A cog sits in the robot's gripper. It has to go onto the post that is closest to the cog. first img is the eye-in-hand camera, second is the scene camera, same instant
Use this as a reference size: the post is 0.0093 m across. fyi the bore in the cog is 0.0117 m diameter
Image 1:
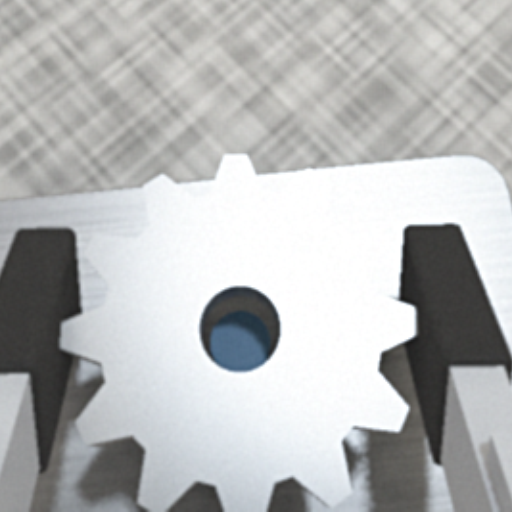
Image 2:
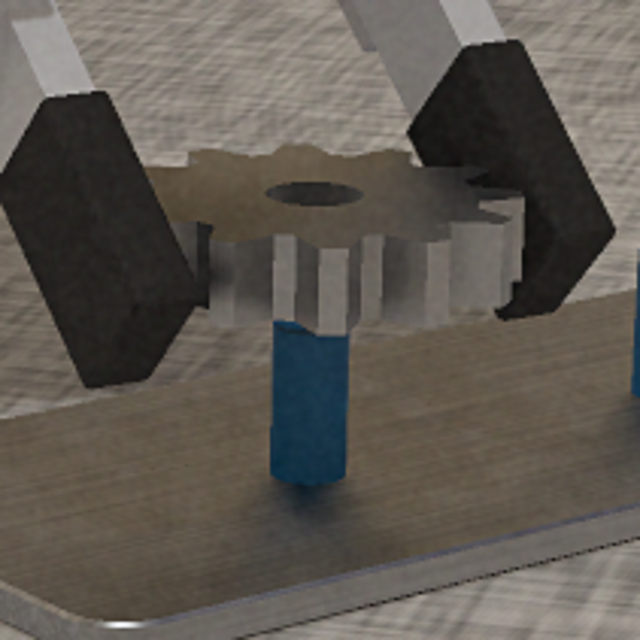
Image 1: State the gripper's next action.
It's lined up and straight, so guide it straight on.
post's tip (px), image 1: (240,341)
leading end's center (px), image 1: (240,337)
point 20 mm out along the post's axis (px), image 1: (240,323)
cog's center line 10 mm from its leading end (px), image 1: (240,328)
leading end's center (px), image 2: (312,276)
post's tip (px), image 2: (311,324)
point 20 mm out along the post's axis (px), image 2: (315,160)
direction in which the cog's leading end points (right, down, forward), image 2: [-0.03, 0.92, 0.39]
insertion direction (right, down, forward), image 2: [-0.03, 0.92, 0.39]
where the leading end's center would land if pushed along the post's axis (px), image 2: (311,324)
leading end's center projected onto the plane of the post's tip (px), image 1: (240,341)
